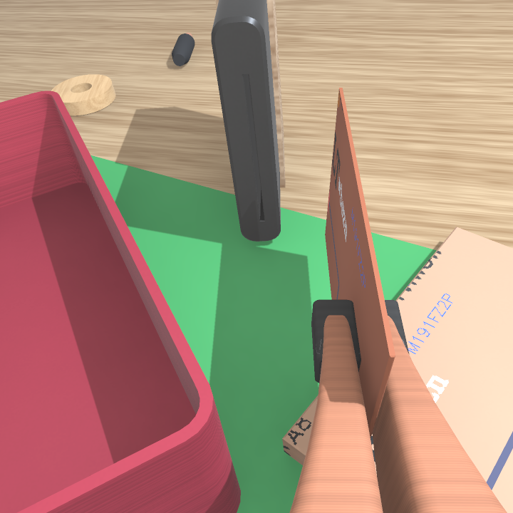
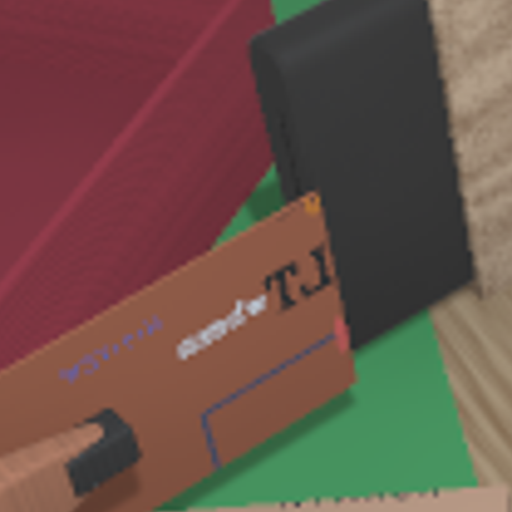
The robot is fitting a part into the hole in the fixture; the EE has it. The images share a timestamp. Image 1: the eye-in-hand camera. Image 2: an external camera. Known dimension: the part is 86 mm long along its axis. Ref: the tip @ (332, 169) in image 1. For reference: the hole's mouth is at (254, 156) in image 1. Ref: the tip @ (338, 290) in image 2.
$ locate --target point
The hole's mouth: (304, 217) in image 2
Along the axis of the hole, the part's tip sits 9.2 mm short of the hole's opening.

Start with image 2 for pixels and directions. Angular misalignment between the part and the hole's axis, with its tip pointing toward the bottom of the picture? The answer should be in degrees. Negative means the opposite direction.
-1
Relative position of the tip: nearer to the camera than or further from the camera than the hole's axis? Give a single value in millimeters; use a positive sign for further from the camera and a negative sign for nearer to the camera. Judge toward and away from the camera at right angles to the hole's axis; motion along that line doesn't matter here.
-17.9
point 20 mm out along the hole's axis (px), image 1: (253, 193)
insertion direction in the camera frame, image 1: [0.01, -0.70, 0.72]
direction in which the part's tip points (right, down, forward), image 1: [0.02, -0.71, 0.70]
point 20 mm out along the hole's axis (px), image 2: (229, 259)
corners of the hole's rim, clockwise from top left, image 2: (277, 113), (281, 116), (328, 314), (324, 311)
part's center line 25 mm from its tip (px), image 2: (242, 347)
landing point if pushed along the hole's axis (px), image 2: (372, 270)
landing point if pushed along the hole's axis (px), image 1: (330, 153)
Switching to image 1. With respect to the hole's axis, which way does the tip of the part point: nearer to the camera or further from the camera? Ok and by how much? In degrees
nearer, 1 degree
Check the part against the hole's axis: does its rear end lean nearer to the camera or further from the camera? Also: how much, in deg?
further, 1 degree
